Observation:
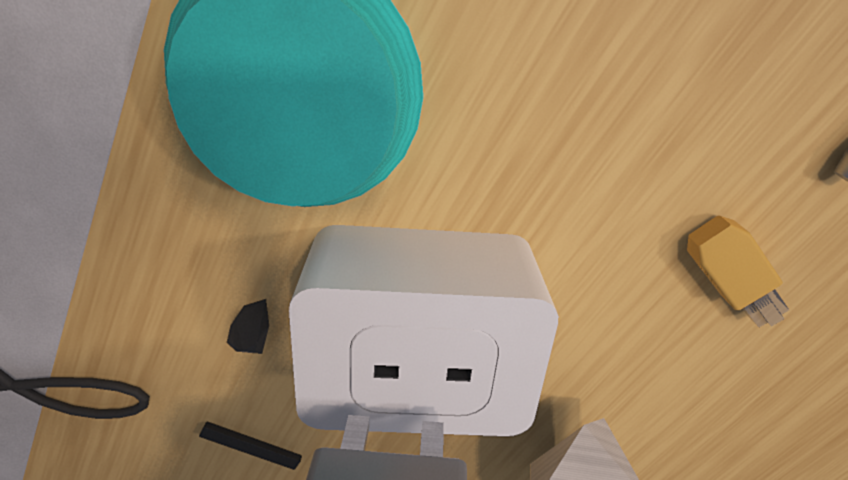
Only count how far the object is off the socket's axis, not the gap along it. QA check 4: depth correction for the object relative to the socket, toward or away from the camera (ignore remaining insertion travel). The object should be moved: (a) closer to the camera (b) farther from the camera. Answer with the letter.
a

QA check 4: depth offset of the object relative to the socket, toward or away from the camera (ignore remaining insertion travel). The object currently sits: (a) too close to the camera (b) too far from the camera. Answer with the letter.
b

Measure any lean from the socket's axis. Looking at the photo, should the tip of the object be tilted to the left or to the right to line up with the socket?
To the left.

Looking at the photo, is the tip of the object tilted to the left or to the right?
To the right.

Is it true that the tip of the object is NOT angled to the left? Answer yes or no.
yes

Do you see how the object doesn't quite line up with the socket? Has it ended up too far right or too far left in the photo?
It's ended up too far left.

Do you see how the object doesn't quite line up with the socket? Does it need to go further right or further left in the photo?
It needs to go further right.
